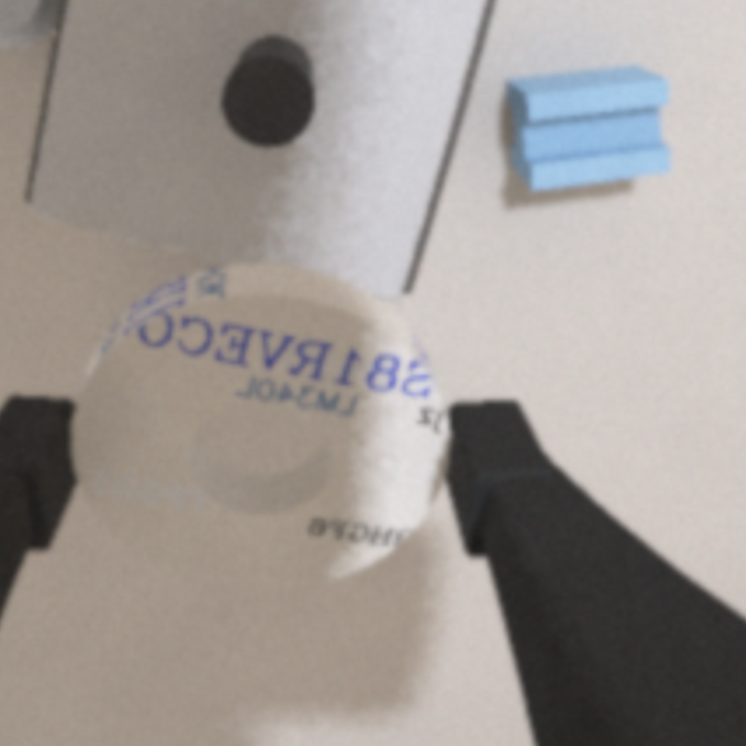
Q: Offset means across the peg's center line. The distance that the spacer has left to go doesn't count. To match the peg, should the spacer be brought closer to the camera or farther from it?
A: Closer

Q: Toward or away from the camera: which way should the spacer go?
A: Toward the camera
